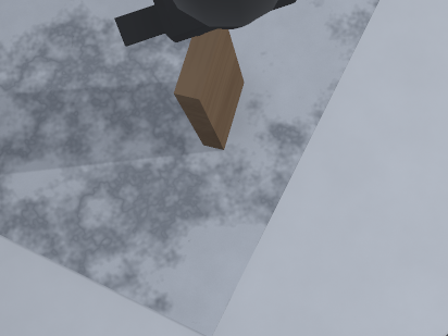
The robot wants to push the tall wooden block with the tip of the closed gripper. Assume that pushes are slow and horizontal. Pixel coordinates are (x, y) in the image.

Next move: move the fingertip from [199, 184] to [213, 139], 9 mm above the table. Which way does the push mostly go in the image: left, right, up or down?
up

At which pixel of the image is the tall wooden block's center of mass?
[213, 87]

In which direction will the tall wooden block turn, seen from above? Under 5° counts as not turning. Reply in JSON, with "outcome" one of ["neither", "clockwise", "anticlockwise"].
{"outcome": "neither"}
